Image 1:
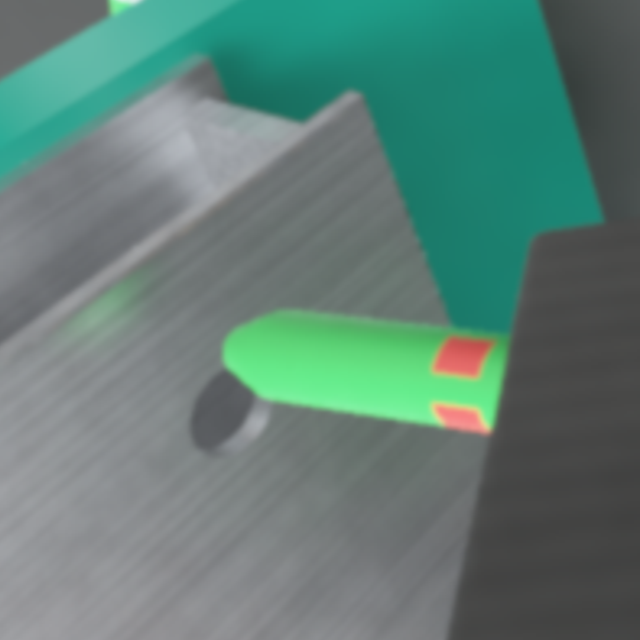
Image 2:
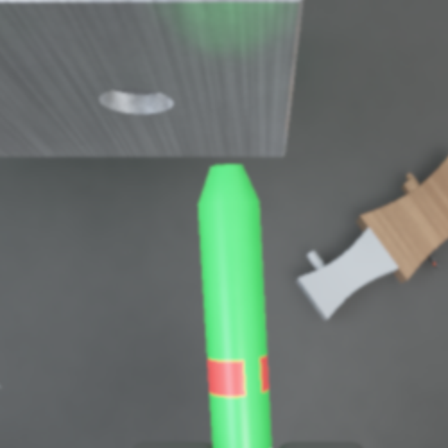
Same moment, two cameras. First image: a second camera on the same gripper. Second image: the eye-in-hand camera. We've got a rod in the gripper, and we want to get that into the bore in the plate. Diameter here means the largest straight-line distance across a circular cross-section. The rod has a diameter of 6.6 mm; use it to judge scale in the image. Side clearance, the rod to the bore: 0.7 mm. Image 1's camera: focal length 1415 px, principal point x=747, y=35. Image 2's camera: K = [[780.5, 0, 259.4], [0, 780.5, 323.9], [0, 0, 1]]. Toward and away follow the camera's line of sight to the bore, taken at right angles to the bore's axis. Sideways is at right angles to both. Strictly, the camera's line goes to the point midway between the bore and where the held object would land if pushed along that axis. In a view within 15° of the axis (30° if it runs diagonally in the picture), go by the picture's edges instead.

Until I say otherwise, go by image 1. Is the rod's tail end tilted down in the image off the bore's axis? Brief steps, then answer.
Leading end at x=240, y=348
20 mm back along its center line: x=452, y=376
If it were straight, that would be at x=423, y=425
The difference has a component of 56.9 px up in the image
At about 15.2 px/mm, that's 56.9 / 15.2 = 3.7 mm
Its tail end leans asin(3.7 / 20) = 11° that way, so its leading end points down in the image
Final answer: no
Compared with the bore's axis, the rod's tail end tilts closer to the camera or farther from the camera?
farther
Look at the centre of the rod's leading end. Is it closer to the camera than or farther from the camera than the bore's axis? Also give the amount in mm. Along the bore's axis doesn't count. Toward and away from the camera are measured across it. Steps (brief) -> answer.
Image 1: leading end at x=240, y=348, bore at x=232, y=410
Image 2: leading end at x=226, y=166, bore at x=136, y=101
Let g be the gap along the axis, d the offset away from image 1's camera, and s the offset downward in image 1
s ≈ -4.5 mm
In image 1 it looks -1.8 mm out along the axis: 0.67 g + 0.74 d + 0.02 s = -1.8
In image 2 it looks 6.2 mm out along the axis: 0.95 g + 0.2 d - 0.25 s = 6.2
Solving: g = 7.2 mm, d = -8.8 mm
Final answer: closer, 8.8 mm
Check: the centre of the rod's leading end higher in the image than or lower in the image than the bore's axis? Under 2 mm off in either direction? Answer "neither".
higher
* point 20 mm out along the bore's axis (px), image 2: x=134, y=285
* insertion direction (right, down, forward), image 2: [0.00, -1.00, 0.06]
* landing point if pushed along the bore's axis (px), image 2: x=226, y=100
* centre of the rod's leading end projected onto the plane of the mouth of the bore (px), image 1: x=183, y=324
